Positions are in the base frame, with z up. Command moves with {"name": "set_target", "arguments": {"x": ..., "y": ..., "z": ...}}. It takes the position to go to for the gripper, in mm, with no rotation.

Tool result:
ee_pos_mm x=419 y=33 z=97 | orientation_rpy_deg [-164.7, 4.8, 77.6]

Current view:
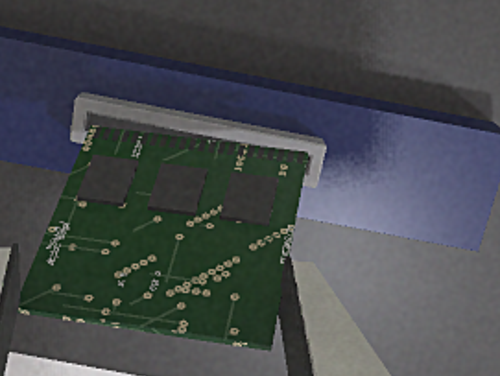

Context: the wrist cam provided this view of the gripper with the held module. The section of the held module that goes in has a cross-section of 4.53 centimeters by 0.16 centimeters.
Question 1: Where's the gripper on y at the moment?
33 mm
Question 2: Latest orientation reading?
[-164.7, 4.8, 77.6]
